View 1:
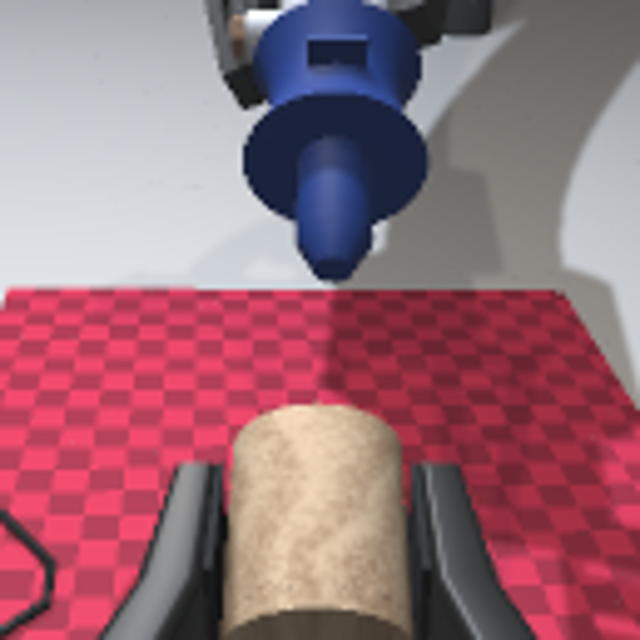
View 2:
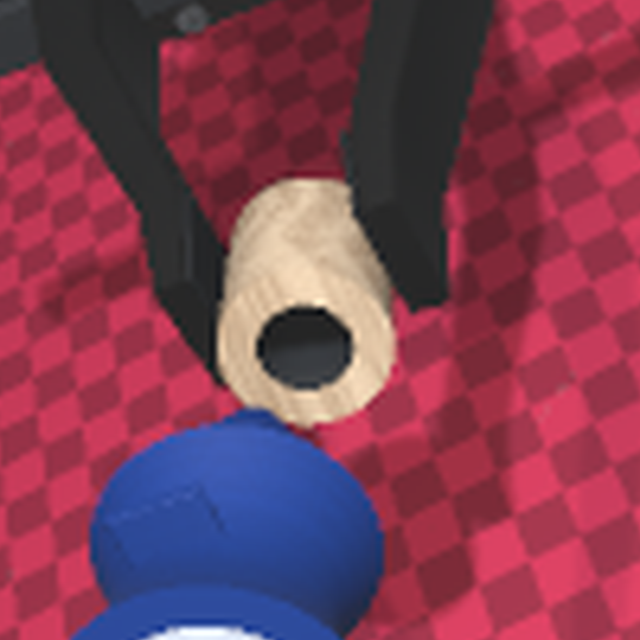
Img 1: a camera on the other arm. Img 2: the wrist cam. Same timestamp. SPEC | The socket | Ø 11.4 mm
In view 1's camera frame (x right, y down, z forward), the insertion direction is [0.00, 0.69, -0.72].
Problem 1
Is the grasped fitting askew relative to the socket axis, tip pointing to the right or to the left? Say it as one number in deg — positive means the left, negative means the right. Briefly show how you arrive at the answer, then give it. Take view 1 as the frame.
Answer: Tip at (333, 270)
50 mm back along its center line: (337, 44)
If it were straight, that would be at (330, 46)
The difference has a component of 7.9 px to the right
At about 5.99 px/mm, that's 7.9 / 5.99 = 1.3 mm
Its rear end leans asin(1.3 / 50) = 1° that way, so its tip points to the left
Answer: 1
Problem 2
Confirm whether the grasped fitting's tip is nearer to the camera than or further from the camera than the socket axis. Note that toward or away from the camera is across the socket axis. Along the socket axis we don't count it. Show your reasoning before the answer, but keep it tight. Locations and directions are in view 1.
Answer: View 1: tip at (333, 270), socket at (317, 453)
View 2: tip at (255, 428), socket at (305, 348)
Let g be the gap along the axis, d the offset away from view 1's camera, and s the offset to the right in view 1
s ≈ 2.2 mm
In view 1 it looks 23.6 mm out along the axis: 0.84 g - 0.54 d + 0.01 s = 23.6
In view 2 it looks 8.4 mm out along the axis: 0.51 g + 0.77 d + 0.39 s = 8.4
Solving: g = 24.1 mm, d = -6.2 mm
Answer: nearer
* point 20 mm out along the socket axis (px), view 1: (317, 324)
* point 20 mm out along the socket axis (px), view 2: (299, 444)
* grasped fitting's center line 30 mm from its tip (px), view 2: (227, 617)
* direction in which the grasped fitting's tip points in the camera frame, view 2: [0.03, -0.37, 0.93]
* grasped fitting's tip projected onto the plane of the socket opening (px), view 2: (266, 311)
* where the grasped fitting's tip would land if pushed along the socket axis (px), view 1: (335, 424)
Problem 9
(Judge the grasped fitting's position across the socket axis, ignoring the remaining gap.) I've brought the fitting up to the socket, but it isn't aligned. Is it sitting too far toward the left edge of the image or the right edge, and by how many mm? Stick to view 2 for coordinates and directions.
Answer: The left edge, 4.7 mm
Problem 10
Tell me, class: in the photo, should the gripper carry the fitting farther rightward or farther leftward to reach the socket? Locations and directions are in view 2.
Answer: It should carry it farther rightward.
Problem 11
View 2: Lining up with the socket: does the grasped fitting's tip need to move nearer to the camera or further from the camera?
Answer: further
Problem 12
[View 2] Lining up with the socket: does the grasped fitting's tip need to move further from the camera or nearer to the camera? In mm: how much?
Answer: further, 4.4 mm
